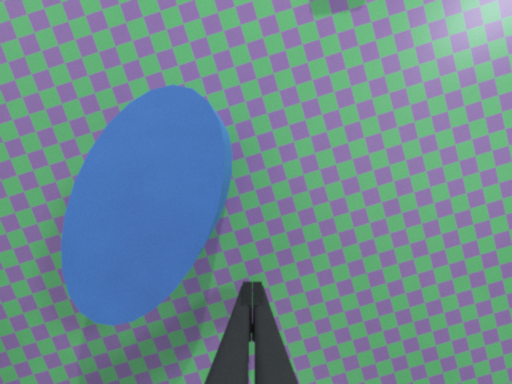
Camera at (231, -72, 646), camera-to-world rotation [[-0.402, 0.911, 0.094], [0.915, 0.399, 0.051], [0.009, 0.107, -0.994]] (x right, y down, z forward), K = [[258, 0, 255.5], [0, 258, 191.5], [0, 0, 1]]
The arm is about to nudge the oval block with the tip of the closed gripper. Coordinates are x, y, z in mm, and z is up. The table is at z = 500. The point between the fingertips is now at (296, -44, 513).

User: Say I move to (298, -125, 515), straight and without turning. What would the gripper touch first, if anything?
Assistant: The oval block

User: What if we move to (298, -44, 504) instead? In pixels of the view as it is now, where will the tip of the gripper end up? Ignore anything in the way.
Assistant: (250, 292)
